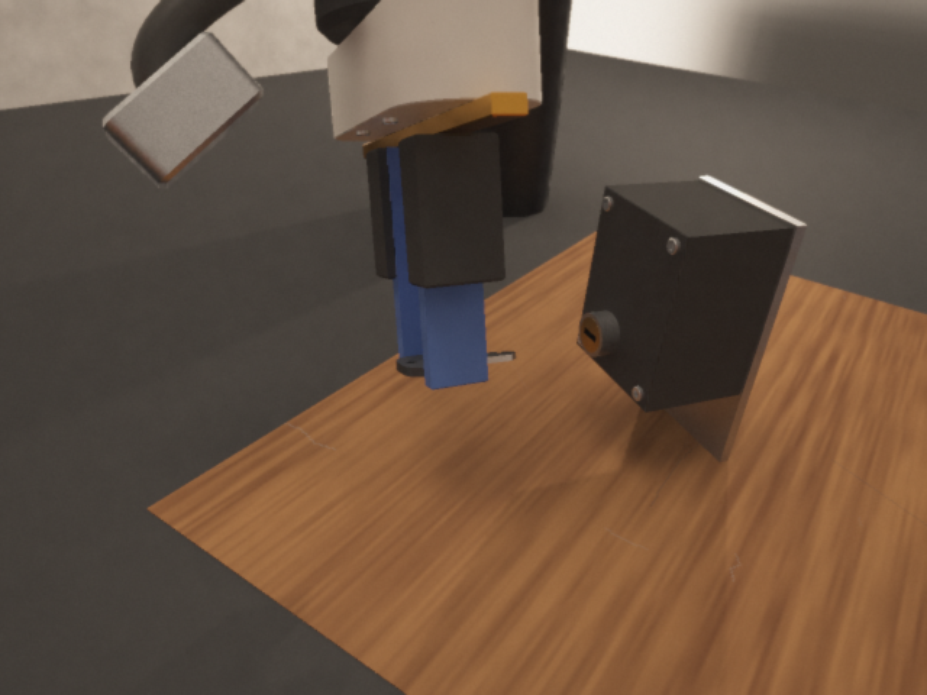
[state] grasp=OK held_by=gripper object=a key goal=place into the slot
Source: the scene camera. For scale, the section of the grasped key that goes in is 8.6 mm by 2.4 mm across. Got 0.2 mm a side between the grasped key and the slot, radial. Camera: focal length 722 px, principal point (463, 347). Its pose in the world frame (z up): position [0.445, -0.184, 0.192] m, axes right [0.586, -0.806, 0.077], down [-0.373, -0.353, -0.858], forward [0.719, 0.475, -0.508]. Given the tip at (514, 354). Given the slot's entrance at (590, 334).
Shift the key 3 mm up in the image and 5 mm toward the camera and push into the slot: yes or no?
No. That move goes the wrong way. Turn the key 21° clockwise, as seen from its tail end. Move the key 3 mm up in the image and 5 mm away from the camera. Then push it straight in.
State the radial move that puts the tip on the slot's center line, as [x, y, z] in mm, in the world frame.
[3.3, 5.2, 0.0]
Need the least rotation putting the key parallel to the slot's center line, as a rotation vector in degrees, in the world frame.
[0, -1, 1]
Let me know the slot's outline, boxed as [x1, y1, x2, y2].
[583, 326, 596, 343]
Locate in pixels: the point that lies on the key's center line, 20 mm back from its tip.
(465, 360)
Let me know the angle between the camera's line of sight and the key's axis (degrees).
66
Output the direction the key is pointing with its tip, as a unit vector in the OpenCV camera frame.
[0.93, -0.10, 0.34]
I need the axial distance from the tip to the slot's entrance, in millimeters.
37
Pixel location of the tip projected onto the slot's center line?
(507, 346)
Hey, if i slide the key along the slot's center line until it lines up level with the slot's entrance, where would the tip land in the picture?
(597, 342)
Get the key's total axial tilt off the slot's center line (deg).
2
